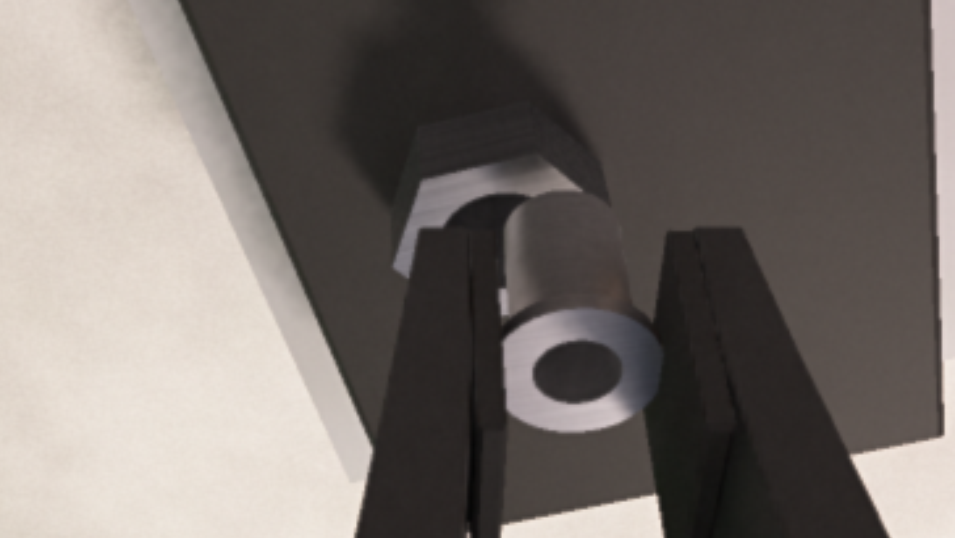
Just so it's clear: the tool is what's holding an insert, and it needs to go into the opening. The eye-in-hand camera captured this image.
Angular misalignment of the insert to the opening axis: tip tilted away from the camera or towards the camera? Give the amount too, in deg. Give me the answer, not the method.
0°
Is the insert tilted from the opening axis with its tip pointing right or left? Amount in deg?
Right, 2°
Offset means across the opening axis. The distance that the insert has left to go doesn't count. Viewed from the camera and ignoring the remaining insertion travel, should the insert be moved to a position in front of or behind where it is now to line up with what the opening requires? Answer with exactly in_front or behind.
behind
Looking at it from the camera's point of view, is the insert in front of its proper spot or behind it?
front
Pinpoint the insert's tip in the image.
(561, 235)
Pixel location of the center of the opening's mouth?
(501, 242)
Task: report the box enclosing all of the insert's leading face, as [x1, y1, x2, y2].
[503, 189, 619, 278]
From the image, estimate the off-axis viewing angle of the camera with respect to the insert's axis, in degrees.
40°
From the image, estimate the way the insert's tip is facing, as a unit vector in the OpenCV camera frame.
[0.00, -0.66, 0.75]
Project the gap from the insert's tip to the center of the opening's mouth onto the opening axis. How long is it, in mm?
6.4 mm
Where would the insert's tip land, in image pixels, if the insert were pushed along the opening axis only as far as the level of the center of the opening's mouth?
(554, 196)
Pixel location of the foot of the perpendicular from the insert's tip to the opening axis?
(507, 282)
